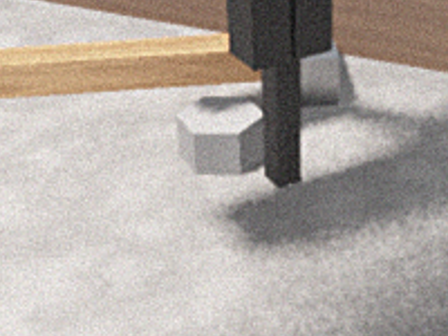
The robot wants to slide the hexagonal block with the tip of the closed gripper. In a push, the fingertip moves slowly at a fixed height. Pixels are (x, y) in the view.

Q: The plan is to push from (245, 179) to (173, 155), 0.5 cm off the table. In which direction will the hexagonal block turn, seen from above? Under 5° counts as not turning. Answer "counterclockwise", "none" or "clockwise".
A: clockwise
